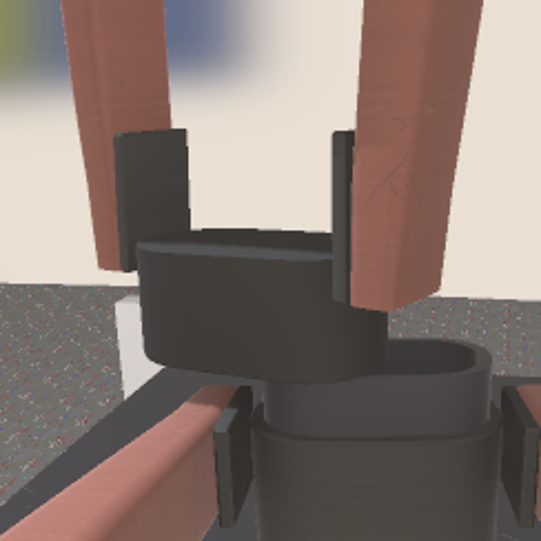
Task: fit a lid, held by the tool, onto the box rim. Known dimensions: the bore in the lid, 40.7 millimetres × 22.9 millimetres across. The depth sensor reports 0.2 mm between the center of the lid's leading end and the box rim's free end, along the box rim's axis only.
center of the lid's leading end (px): x=262, y=352
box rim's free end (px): x=377, y=356
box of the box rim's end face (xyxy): [261, 337, 492, 377]
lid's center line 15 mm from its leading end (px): x=259, y=268
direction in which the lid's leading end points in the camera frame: [0.00, 0.96, 0.29]
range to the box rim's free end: 13.7 cm
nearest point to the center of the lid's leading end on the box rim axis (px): x=377, y=355
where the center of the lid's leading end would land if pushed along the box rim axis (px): x=262, y=353
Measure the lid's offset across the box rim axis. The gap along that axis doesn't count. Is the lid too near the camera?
No
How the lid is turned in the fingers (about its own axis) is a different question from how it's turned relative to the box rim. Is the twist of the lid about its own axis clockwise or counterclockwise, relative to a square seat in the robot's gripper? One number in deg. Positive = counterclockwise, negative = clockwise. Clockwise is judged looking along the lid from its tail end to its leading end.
+12
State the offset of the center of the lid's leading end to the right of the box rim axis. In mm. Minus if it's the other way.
-19.7
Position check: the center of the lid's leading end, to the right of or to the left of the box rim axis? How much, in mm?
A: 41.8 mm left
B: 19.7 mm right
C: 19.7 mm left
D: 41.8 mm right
C
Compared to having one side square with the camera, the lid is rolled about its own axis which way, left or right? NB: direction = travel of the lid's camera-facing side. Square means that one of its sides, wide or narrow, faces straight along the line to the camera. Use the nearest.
left
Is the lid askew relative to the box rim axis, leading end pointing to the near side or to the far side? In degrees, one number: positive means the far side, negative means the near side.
0
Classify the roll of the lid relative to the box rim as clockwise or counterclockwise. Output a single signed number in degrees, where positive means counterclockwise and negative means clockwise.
-20
